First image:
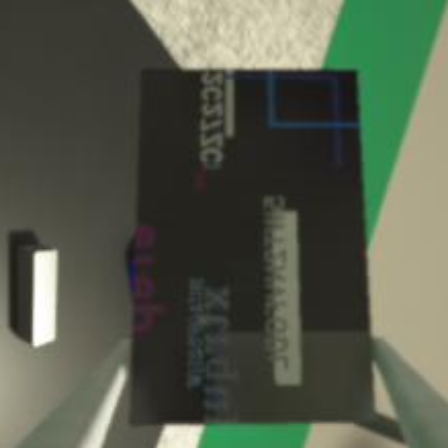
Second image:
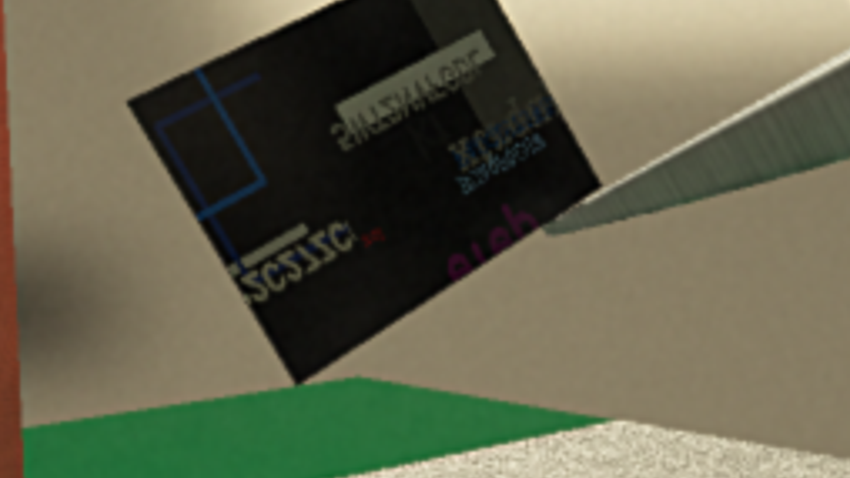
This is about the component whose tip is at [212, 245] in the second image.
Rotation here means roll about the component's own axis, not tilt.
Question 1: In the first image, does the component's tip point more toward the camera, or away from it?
away
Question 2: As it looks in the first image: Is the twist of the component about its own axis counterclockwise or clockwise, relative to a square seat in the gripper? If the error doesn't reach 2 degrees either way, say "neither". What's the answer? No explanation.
neither
